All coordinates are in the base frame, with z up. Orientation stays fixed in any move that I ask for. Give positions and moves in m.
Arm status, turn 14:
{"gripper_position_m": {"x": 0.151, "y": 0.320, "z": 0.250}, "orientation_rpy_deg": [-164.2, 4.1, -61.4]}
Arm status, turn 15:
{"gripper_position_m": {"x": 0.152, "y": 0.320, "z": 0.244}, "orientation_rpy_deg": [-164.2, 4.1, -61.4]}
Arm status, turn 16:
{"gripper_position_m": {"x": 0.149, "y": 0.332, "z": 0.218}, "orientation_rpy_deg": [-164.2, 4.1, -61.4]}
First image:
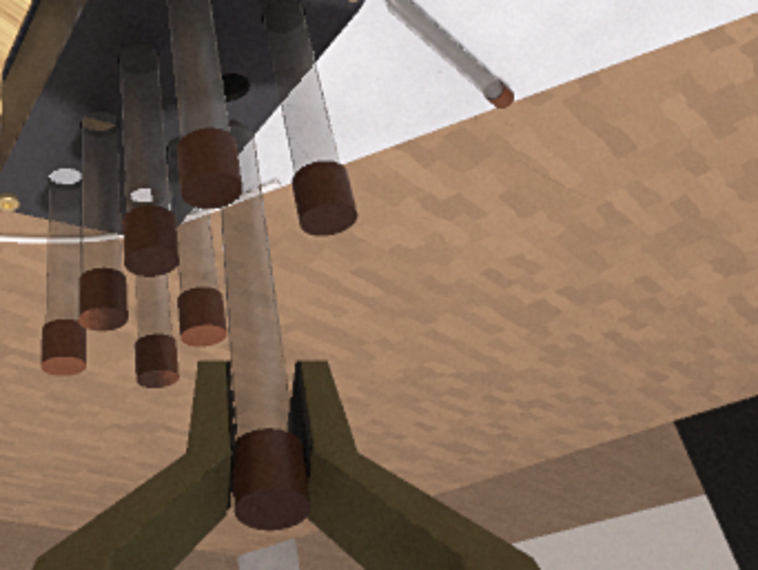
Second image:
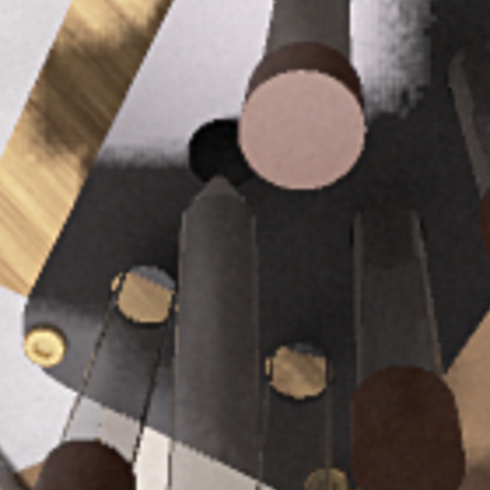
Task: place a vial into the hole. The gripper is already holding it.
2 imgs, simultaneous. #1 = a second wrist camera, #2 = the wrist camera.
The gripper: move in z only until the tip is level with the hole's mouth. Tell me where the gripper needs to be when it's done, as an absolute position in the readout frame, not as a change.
{"x": 0.149, "y": 0.332, "z": 0.207}
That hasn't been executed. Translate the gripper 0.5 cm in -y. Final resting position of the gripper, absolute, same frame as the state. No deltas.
{"x": 0.149, "y": 0.327, "z": 0.218}
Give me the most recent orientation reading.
[-164.2, 4.1, -61.4]
